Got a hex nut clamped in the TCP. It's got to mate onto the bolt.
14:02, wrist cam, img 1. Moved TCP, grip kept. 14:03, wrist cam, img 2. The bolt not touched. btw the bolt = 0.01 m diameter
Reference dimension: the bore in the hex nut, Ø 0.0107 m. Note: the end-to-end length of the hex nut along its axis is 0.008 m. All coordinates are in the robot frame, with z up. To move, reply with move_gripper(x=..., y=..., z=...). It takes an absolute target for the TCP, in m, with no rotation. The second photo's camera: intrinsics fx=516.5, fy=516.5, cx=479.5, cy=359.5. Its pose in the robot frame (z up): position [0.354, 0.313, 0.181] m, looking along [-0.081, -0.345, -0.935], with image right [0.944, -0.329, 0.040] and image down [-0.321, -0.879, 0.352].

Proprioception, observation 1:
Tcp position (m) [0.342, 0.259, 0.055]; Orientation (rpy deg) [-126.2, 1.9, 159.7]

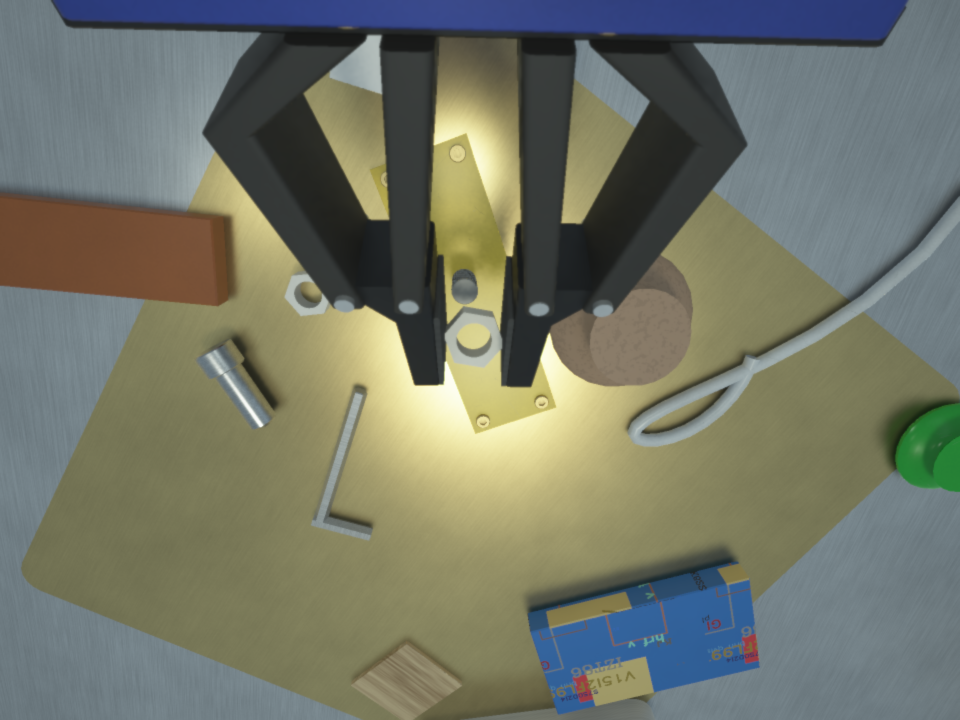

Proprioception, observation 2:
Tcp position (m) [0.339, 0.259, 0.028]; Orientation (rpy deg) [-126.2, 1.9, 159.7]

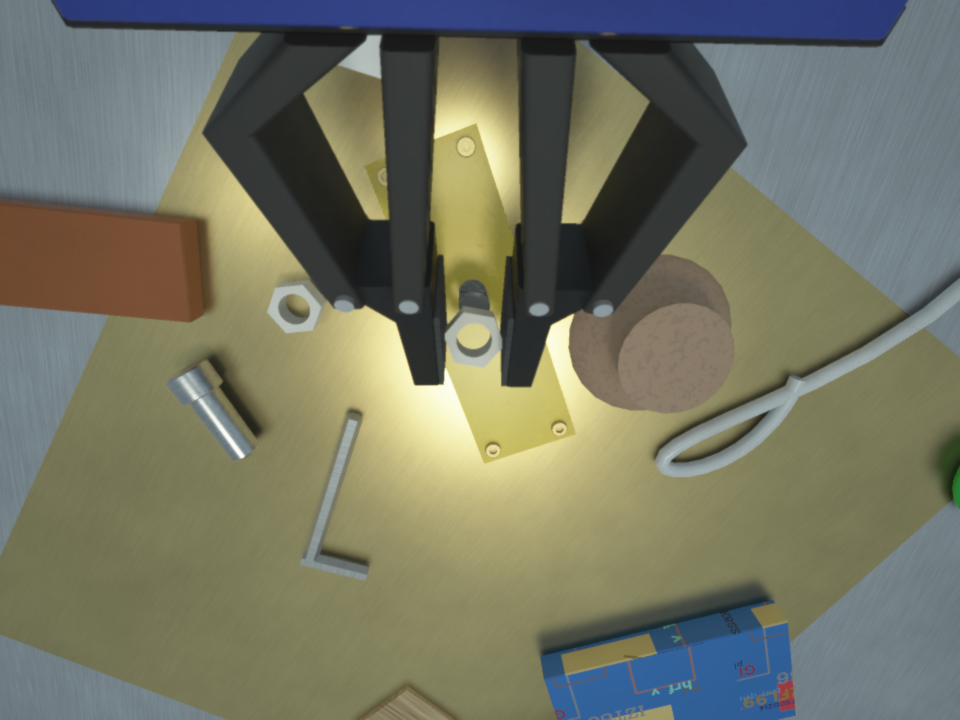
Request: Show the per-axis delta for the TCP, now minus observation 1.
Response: [-0.003, 0.000, -0.027]

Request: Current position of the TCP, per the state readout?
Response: [0.339, 0.259, 0.028]

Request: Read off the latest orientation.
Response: [-126.2, 1.9, 159.7]

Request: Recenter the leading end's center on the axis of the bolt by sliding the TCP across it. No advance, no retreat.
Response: move_gripper(x=0.342, y=0.266, z=0.028)
